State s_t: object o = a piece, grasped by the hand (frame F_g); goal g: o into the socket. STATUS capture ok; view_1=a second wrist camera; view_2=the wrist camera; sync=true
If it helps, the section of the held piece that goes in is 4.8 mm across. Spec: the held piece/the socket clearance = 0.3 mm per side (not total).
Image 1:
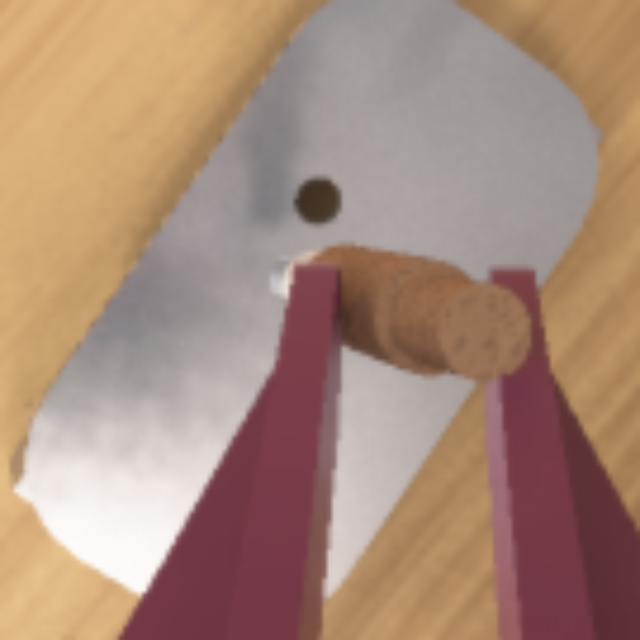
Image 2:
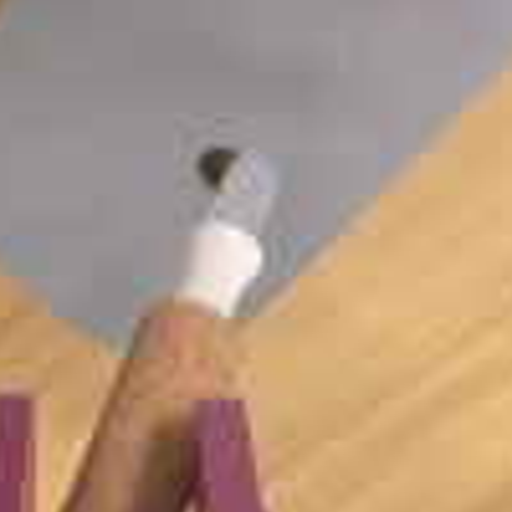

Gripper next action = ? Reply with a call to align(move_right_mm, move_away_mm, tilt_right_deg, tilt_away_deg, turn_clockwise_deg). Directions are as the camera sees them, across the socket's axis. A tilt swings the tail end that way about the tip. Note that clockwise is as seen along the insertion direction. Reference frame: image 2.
align(-2.9, 7.4, -2, -10, 0)
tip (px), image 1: (291, 278)
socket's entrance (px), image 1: (318, 201)
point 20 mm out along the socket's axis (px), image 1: (359, 240)
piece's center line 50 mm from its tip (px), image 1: (426, 316)
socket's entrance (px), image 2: (222, 170)
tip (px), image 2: (253, 174)
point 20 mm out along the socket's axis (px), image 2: (175, 272)
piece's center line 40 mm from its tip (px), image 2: (135, 483)
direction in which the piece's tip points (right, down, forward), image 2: [0.31, -0.57, 0.76]
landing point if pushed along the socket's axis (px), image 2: (275, 125)
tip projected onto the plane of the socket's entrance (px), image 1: (273, 256)
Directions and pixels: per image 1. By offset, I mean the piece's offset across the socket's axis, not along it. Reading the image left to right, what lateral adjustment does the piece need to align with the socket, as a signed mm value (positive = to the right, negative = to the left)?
+5 mm
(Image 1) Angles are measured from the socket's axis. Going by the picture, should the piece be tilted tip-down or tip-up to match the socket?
tip-up
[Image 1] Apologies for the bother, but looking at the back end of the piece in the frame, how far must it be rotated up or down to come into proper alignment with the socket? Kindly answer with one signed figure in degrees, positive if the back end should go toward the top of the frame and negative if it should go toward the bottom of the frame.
-10°
